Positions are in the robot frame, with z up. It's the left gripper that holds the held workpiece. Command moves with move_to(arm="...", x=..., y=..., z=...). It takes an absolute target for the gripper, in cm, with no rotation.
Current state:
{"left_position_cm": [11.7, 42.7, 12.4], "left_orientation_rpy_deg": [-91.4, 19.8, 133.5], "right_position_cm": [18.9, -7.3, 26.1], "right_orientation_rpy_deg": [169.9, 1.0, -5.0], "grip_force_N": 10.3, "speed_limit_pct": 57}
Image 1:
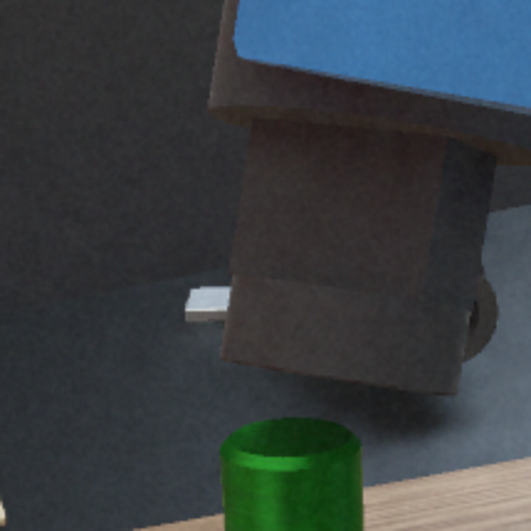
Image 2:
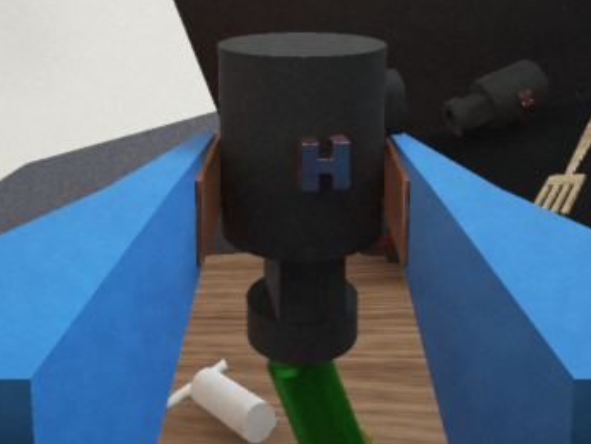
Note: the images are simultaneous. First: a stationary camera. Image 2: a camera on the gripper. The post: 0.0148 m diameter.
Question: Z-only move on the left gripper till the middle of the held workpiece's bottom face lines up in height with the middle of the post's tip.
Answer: move_to(arm="left", x=11.7, y=42.7, z=11.8)
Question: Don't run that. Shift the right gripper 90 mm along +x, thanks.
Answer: move_to(arm="right", x=27.9, y=-7.3, z=26.1)
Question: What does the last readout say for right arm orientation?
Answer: [169.9, 1.0, -5.0]
